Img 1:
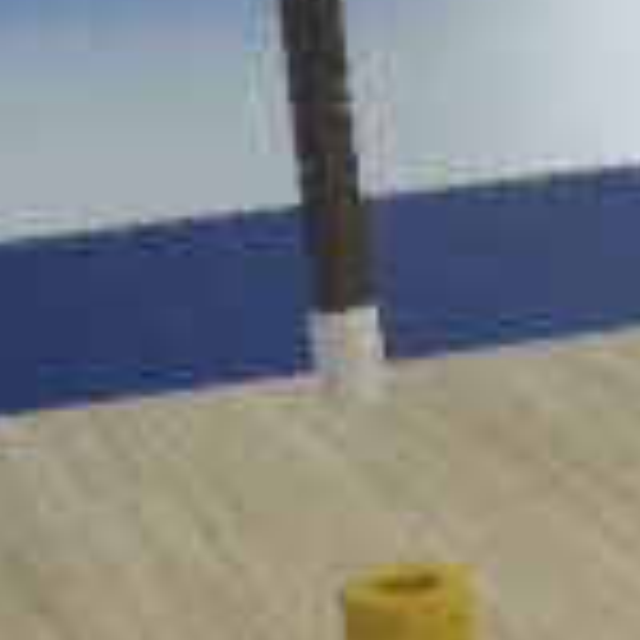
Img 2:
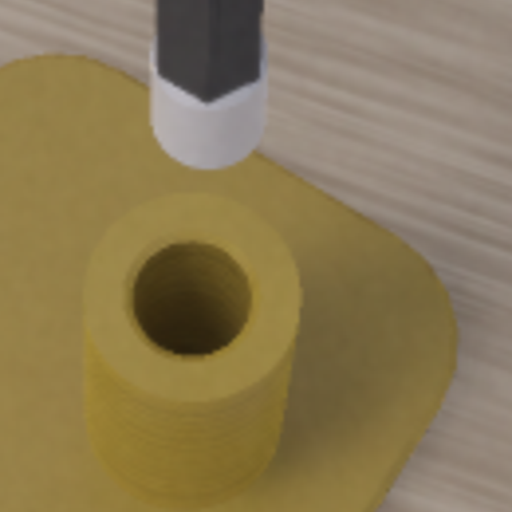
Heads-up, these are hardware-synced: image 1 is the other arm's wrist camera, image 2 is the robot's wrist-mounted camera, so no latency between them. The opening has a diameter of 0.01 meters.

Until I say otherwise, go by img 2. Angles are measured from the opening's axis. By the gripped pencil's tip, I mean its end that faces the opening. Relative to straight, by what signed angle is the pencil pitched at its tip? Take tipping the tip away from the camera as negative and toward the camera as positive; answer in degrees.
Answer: +2°
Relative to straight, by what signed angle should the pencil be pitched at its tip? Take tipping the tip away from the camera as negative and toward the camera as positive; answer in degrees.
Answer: -2°
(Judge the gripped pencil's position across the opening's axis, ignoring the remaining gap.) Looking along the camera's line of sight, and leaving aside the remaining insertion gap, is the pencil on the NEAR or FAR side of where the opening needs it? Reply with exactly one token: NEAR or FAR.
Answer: FAR
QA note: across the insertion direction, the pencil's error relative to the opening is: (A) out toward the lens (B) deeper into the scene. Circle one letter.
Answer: B
